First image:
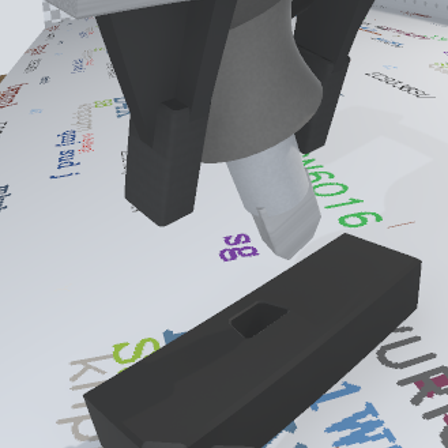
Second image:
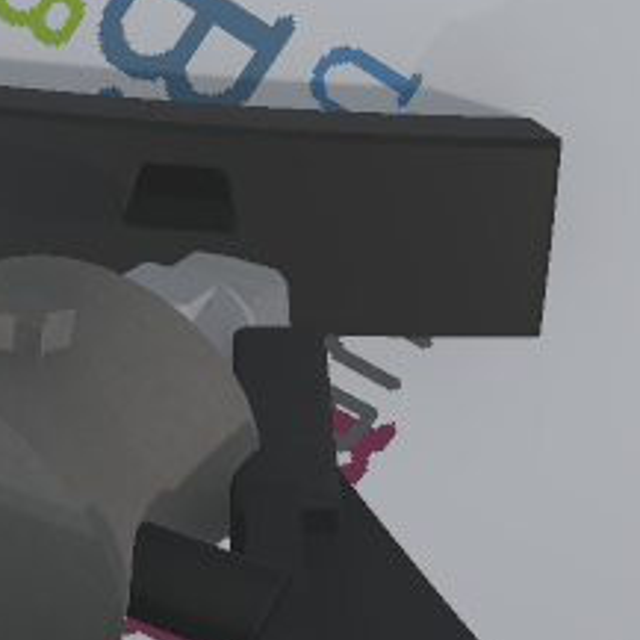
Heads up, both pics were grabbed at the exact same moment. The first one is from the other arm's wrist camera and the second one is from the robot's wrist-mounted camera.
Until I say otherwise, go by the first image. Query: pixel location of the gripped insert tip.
x=294, y=243
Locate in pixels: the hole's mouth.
x=257, y=316
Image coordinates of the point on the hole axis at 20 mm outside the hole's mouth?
x=252, y=257
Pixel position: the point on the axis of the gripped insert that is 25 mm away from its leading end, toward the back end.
x=270, y=176
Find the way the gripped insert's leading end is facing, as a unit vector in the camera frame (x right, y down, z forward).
[0.23, 0.72, 0.65]
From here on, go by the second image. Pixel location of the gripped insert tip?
x=249, y=283
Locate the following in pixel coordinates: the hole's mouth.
x=179, y=198
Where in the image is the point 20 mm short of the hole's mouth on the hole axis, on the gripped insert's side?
x=169, y=235
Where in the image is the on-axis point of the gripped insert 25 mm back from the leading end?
x=168, y=349
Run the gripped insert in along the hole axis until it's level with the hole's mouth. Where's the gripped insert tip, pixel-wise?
x=249, y=239
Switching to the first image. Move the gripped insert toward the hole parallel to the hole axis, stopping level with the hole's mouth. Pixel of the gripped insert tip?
x=296, y=306
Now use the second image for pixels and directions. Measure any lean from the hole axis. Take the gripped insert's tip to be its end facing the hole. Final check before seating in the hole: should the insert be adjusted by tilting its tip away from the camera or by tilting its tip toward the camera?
It should be adjusted by tilting its tip 3.1° away from the camera.
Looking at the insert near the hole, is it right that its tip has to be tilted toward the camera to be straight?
No
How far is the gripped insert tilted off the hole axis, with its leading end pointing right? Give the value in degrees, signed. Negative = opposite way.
21.0
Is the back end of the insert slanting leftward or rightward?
It slants leftward.
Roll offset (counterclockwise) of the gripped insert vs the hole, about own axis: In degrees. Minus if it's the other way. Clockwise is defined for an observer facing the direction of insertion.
-6.0
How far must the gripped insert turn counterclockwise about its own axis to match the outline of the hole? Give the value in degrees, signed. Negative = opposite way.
6.0
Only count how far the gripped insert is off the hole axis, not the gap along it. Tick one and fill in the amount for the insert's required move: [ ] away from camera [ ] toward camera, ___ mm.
Toward camera, 5 mm
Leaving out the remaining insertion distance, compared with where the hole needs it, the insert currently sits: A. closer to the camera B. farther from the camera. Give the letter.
B
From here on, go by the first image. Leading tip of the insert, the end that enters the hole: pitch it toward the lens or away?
Toward the lens
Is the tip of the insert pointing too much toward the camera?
No
